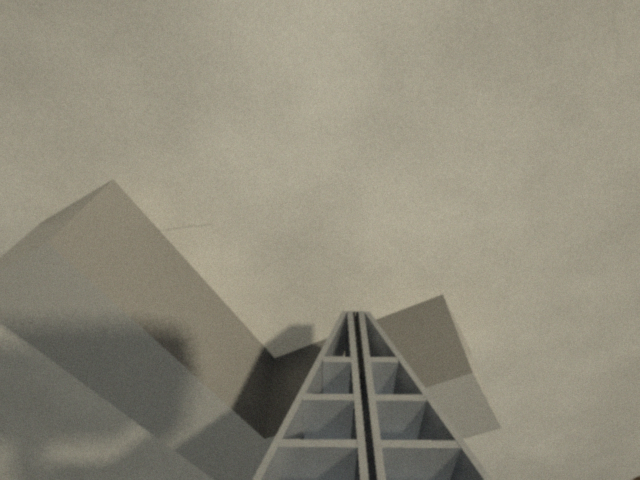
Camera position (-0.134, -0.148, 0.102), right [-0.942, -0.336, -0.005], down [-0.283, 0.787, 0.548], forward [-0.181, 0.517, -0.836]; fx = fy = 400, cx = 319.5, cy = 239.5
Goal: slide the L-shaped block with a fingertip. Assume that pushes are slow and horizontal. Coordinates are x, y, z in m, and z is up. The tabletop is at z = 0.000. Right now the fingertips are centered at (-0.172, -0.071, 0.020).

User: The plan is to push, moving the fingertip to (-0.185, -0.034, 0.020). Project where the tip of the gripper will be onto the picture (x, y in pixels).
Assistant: (347, 413)

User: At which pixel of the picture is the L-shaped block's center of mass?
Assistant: (258, 372)

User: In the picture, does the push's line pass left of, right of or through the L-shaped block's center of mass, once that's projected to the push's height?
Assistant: Right of it

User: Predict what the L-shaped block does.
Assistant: It slides, and turns clockwise by about 25° (seen from above).
